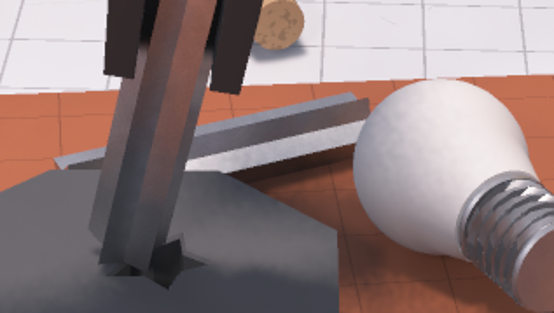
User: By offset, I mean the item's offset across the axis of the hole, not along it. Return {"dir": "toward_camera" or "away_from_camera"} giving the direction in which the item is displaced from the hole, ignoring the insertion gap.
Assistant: {"dir": "away_from_camera"}

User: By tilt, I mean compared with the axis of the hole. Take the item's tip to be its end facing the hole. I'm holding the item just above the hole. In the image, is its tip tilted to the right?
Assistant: No

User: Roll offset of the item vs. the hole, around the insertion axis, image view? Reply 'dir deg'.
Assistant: ccw 21

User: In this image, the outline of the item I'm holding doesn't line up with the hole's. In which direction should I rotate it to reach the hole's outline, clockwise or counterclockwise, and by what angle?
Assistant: Clockwise, 21°.

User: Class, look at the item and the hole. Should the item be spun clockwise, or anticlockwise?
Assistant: clockwise

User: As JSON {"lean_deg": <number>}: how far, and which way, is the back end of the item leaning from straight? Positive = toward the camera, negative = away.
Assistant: {"lean_deg": 16}

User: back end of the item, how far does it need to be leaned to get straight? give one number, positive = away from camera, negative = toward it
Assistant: +16°

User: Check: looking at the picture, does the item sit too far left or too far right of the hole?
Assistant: Too far left
